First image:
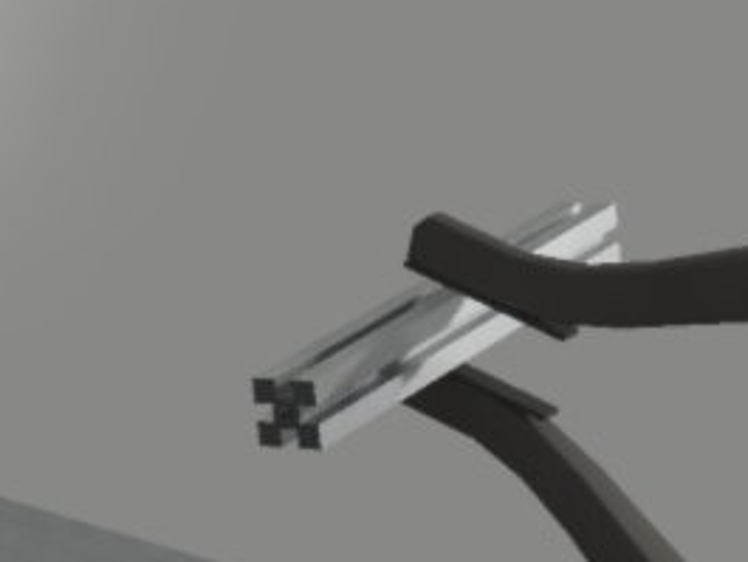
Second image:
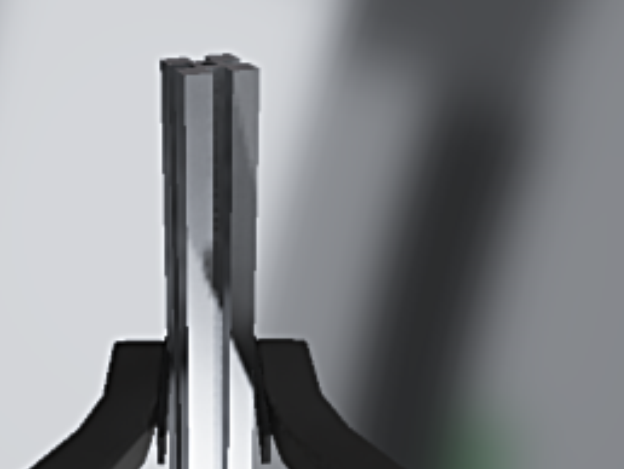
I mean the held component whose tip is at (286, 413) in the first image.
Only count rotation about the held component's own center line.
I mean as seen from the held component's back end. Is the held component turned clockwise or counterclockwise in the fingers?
clockwise
